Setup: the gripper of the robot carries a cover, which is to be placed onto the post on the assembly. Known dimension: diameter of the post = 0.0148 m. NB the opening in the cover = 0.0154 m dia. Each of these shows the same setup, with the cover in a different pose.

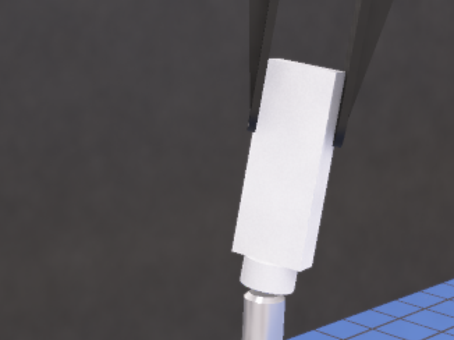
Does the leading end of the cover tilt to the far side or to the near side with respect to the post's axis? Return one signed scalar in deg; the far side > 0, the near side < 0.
-2
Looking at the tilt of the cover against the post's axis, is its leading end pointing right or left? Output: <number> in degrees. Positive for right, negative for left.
-7
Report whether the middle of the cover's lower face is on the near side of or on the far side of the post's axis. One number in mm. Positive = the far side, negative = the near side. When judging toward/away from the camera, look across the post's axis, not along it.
2.3

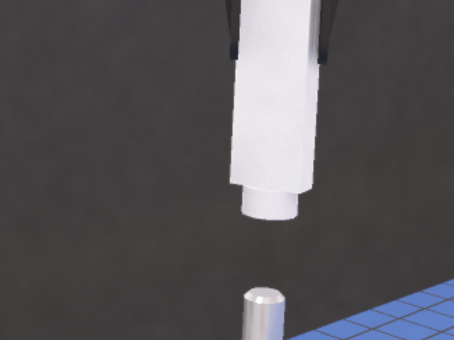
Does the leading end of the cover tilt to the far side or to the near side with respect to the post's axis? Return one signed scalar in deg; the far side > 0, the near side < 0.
0
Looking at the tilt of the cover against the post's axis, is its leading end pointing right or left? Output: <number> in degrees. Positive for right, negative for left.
0
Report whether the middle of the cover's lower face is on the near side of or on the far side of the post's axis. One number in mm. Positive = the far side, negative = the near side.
0.0

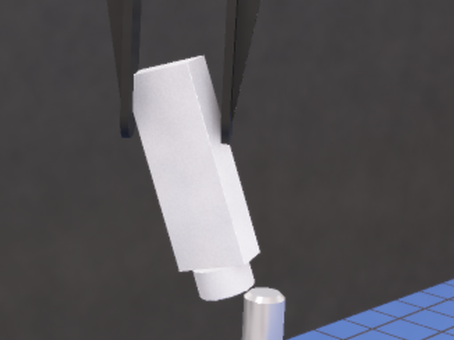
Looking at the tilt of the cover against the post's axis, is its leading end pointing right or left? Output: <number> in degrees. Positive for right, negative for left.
19
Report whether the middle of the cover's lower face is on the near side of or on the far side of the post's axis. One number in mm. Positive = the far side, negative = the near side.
-12.9

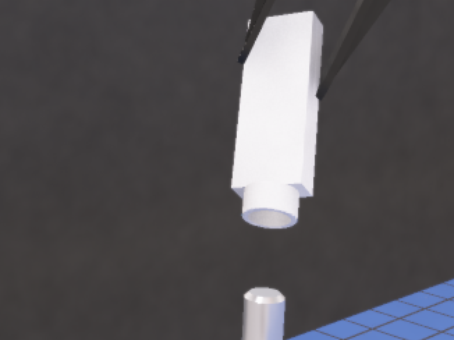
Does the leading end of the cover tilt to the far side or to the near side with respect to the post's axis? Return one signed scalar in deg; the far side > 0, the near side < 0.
-35
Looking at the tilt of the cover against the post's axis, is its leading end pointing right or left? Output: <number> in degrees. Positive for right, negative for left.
-1
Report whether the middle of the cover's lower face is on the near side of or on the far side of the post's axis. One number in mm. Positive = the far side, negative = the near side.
-2.6

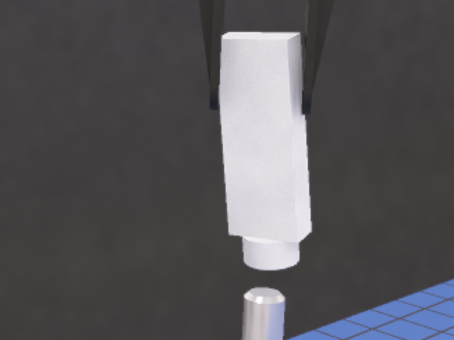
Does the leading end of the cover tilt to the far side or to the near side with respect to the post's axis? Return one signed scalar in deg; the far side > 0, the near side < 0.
6
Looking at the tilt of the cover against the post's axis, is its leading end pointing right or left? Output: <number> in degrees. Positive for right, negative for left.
6
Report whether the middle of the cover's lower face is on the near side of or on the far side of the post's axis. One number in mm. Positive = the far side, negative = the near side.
-2.6

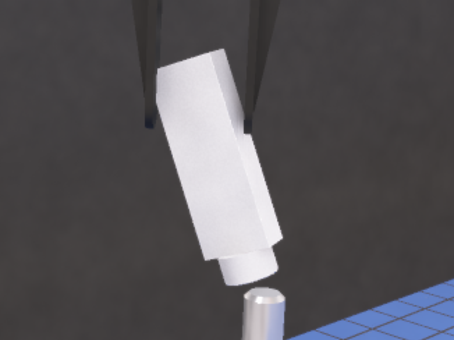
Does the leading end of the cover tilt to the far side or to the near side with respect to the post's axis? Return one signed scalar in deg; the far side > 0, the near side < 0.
-5
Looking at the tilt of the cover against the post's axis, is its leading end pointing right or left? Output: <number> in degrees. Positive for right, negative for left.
20
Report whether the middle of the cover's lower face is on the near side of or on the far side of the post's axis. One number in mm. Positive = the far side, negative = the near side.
-1.2

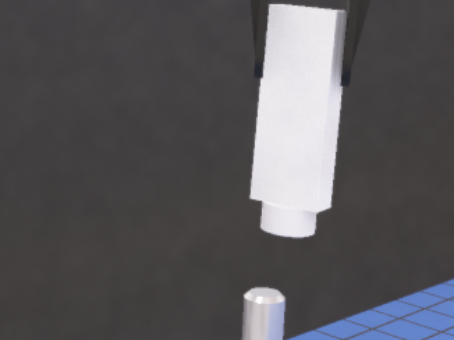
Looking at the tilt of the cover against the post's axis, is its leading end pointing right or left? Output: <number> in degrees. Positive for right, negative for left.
-2
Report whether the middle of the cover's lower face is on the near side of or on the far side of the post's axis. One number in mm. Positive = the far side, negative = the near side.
7.5

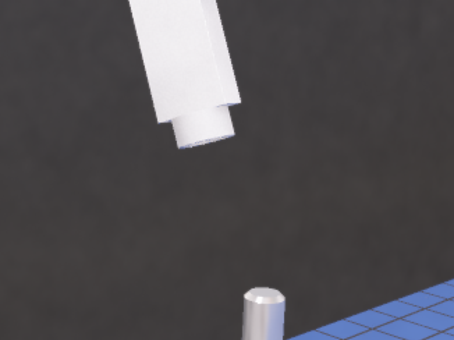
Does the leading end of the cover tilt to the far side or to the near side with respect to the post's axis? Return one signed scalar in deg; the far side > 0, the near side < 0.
-13
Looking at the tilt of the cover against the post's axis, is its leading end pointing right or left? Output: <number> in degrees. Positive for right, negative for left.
17
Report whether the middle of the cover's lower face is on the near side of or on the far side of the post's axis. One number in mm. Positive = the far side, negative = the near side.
-17.9
